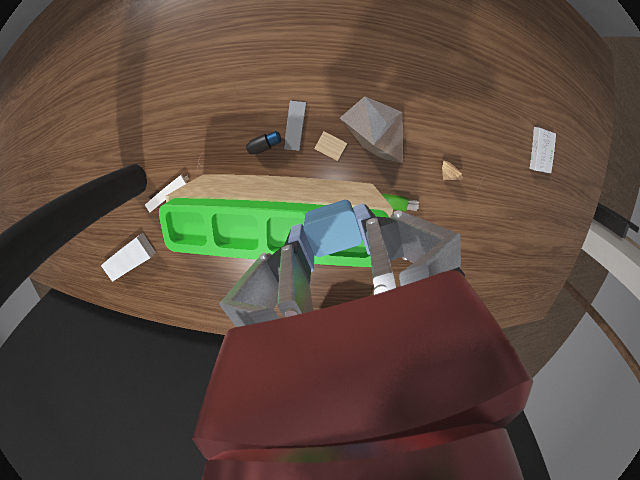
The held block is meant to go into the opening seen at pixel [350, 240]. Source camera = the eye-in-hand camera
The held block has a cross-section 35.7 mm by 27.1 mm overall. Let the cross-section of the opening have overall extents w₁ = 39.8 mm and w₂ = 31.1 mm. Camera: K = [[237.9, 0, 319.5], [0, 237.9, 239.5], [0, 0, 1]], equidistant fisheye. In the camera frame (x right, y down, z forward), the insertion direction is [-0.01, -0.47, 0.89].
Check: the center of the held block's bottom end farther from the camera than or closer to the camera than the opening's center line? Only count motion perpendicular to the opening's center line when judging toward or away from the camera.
closer

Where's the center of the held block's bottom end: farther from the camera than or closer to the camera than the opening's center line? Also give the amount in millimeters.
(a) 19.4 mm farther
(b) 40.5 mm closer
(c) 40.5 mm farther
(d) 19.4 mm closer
d

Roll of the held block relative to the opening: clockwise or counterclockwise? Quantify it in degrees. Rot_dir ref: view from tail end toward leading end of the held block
24 degrees counterclockwise

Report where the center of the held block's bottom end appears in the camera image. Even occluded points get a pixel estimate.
(331, 221)

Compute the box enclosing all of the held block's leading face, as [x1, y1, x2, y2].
[303, 198, 358, 242]

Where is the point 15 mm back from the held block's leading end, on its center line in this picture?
(332, 229)

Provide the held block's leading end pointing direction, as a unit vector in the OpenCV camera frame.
[-0.01, -0.47, 0.89]

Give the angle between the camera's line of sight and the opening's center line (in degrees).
29

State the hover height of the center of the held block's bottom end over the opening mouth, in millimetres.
0.2

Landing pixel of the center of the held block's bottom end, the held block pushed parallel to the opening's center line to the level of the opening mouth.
(331, 221)

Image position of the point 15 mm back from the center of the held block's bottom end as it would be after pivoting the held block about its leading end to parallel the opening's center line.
(332, 229)
